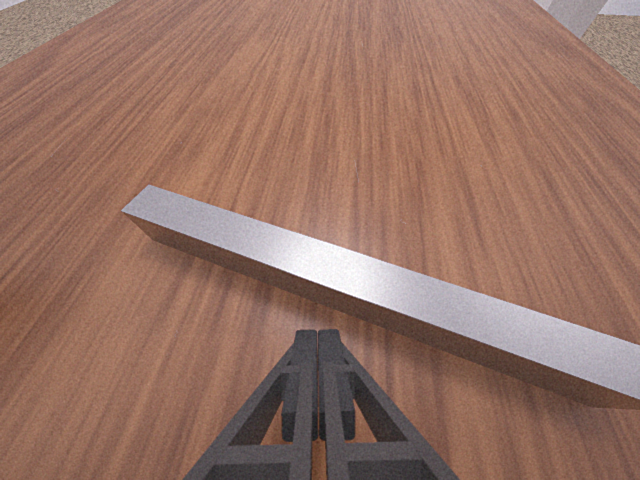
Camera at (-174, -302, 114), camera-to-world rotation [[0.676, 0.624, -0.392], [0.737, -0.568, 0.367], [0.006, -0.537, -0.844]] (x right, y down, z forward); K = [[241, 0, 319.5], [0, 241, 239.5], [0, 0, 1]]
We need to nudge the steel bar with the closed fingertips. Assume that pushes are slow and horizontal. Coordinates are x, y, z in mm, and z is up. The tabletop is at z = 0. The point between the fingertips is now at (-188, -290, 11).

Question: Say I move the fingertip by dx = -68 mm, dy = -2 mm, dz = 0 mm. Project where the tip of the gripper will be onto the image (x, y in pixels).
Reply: (225, 236)

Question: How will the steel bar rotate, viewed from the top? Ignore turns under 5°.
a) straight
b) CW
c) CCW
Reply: b
